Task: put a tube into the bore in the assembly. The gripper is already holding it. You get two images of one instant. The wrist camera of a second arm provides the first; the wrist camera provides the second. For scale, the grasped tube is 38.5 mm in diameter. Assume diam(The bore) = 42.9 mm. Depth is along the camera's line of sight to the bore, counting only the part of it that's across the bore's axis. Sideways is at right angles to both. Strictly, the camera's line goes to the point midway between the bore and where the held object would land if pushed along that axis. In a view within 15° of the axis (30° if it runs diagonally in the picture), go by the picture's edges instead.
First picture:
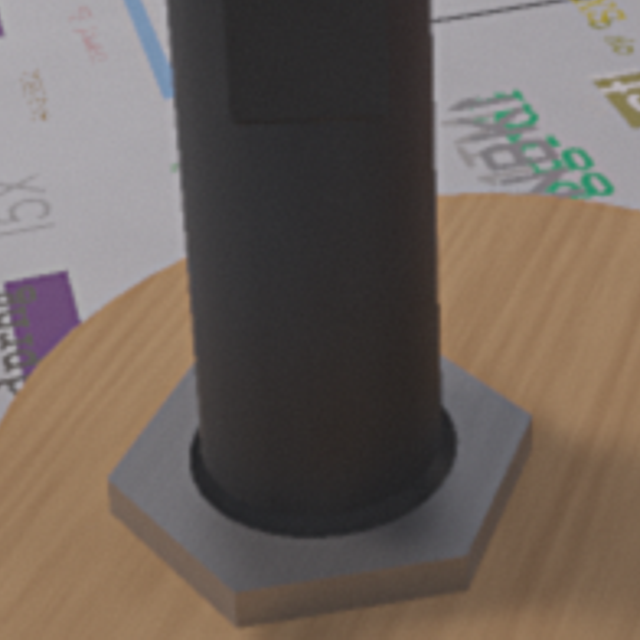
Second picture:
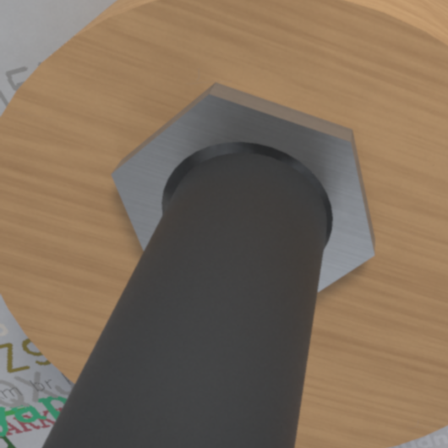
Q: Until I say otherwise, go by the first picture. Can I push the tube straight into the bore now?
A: Yes. It's lined up and straight, so slide it straight in.
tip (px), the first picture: (322, 434)
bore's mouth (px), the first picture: (323, 446)
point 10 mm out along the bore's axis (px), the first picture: (321, 393)
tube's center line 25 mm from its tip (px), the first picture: (315, 301)
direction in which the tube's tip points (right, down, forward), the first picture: [0.01, 0.93, 0.37]
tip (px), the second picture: (250, 219)
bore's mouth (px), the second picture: (248, 216)
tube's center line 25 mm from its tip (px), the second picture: (229, 284)
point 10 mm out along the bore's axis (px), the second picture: (240, 240)
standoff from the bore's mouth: 2 mm
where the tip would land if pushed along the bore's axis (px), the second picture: (251, 216)
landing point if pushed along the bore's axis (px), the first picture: (322, 442)
